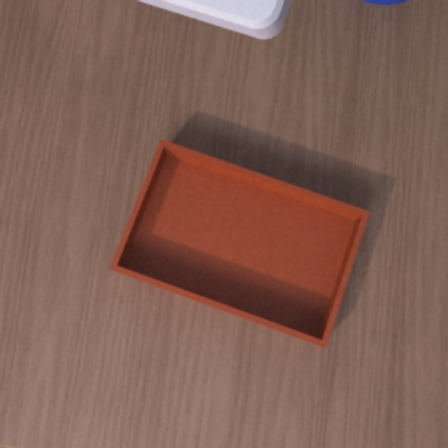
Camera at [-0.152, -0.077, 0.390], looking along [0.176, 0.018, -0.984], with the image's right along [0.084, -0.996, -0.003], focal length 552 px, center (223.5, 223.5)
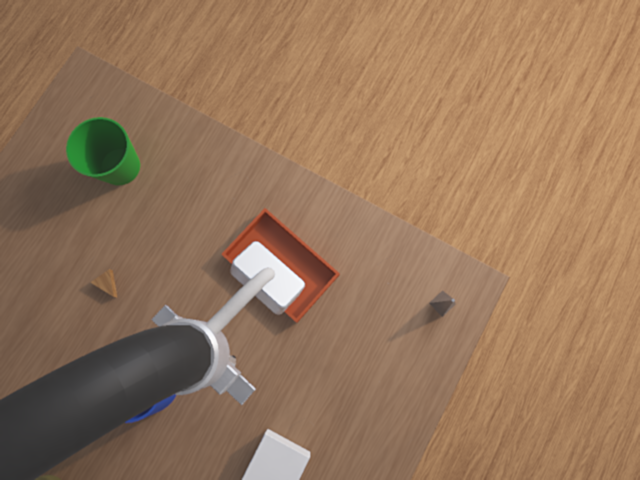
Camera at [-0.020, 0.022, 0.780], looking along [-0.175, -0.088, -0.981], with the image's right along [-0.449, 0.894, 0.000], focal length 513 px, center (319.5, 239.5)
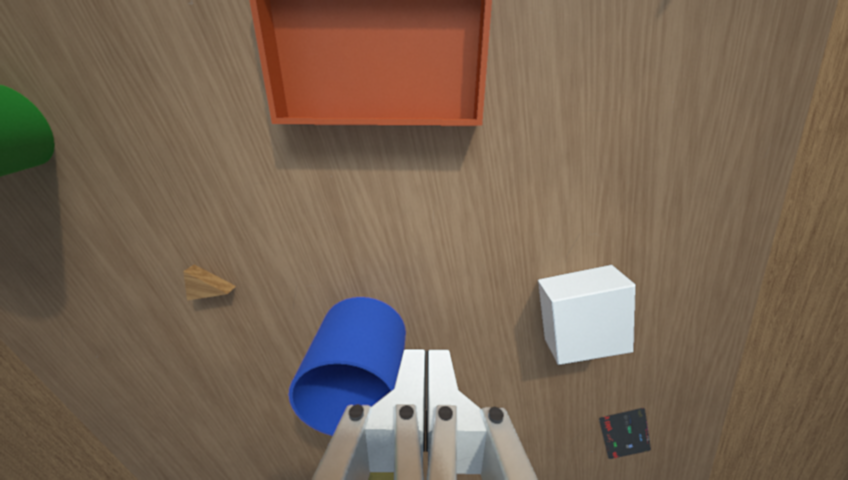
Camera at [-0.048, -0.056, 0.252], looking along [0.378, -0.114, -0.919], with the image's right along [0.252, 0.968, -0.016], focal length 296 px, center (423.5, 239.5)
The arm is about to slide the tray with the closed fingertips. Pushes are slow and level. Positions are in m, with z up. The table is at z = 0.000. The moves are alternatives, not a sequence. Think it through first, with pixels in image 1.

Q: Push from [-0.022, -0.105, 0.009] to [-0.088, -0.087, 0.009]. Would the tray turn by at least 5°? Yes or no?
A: Center of mass: [239, 243]
Path: [278, 143] to [247, 231]
Looking along the push, its line passes 0.002 m left of the center of mass.
That leaves almost no lever to turn it.
Answer: No

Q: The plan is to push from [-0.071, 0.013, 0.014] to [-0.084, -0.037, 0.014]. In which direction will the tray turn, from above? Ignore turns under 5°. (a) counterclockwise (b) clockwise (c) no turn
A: Center of mass: [239, 243]
Path: [106, 194] to [176, 219]
The line of the push goes through the center of mass.
That leaves almost no lever to turn it.
Answer: c

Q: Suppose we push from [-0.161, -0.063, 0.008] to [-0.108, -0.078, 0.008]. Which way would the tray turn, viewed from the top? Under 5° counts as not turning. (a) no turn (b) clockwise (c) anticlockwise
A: Center of mass: [239, 243]
Path: [204, 334] to [231, 258]
Looking along the push, its line passes 0.002 m left of the center of mass.
That leaves almost no lever to turn it.
Answer: a
